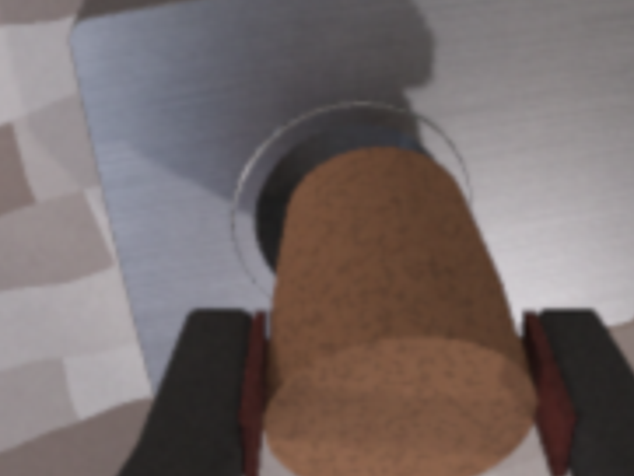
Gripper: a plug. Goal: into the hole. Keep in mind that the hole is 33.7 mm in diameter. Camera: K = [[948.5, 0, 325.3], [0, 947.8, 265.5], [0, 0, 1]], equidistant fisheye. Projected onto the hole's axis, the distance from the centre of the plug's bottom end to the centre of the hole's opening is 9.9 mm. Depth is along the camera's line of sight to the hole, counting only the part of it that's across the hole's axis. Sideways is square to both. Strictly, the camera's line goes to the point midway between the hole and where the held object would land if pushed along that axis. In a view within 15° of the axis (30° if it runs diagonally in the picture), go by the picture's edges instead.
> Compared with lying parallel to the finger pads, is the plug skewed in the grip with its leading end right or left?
Left
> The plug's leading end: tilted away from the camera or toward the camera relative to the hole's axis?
Toward
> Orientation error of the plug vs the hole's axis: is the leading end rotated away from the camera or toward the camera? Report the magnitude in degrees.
Toward, 13 degrees
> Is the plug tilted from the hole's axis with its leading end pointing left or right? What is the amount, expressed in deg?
Right, 11 degrees
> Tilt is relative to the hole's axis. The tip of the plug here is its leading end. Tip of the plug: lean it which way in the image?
Left
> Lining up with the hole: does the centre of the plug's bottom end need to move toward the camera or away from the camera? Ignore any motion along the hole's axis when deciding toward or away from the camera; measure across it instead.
Away
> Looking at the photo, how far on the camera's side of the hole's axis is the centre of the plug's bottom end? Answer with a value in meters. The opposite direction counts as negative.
+0.0038
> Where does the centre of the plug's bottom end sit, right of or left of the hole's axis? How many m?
Right, 0.0034 m
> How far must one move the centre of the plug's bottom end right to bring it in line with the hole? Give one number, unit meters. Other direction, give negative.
-0.0034
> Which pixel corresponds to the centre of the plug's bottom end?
(377, 217)
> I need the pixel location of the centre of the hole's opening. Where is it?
(354, 218)
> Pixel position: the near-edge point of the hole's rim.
(317, 133)
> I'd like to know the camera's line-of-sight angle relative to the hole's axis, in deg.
28 degrees
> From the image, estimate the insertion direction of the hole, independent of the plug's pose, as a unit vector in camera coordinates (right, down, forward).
[-0.15, -0.48, 0.87]
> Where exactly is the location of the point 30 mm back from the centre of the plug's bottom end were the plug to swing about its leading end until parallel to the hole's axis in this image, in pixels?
(422, 318)
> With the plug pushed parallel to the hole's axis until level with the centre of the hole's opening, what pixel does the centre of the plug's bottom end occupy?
(365, 192)
